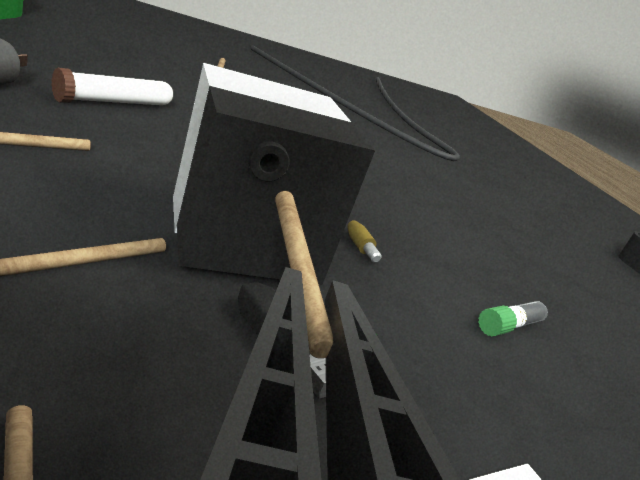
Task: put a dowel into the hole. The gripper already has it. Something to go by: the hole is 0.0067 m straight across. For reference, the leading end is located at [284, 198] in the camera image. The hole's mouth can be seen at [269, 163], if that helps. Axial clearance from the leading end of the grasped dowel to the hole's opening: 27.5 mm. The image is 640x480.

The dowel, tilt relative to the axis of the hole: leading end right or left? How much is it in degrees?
4° right
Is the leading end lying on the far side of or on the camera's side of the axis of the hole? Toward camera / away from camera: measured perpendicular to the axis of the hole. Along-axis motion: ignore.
camera's side
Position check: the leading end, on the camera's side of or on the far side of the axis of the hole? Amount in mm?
1 mm to the camera's side
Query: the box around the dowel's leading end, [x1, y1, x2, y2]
[275, 190, 293, 206]
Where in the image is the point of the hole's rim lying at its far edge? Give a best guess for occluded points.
[273, 171]
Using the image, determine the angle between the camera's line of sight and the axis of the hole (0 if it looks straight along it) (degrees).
25
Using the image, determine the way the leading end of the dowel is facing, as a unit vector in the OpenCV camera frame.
[-0.18, -0.54, 0.83]
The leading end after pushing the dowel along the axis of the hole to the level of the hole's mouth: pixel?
[269, 162]
